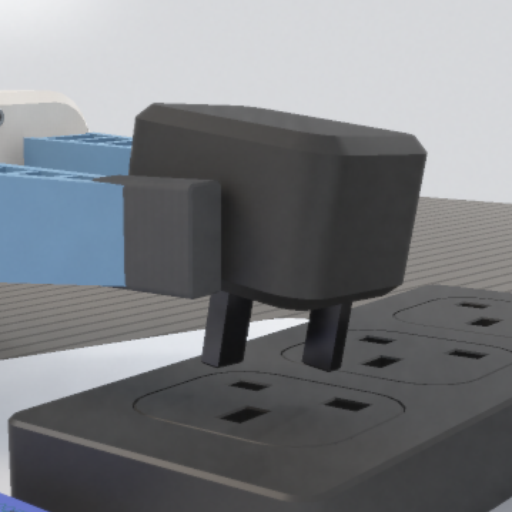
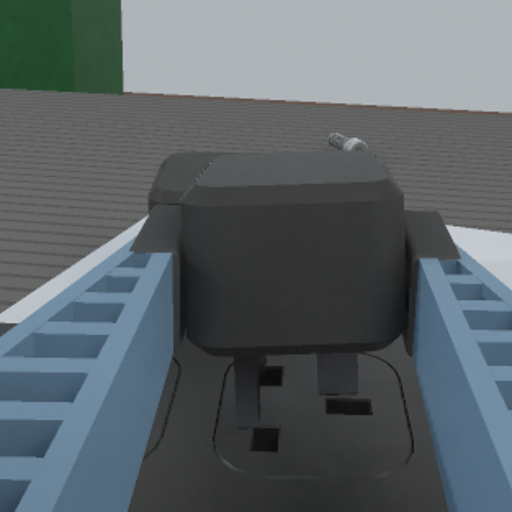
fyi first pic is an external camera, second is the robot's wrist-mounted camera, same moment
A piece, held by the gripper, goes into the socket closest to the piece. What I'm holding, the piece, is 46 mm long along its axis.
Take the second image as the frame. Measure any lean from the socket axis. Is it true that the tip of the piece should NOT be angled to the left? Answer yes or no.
no

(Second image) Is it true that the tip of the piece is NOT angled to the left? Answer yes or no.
yes

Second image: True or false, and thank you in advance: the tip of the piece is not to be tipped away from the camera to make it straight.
False

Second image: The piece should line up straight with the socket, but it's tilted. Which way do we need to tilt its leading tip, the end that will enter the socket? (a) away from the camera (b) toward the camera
a

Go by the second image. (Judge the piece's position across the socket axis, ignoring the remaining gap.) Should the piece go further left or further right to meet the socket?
right

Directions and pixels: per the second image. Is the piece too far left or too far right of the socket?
left

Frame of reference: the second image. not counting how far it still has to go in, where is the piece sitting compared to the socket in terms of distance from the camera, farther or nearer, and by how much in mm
nearer, 7.0 mm

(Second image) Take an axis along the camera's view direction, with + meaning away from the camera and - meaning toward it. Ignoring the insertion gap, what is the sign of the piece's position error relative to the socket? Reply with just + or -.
-
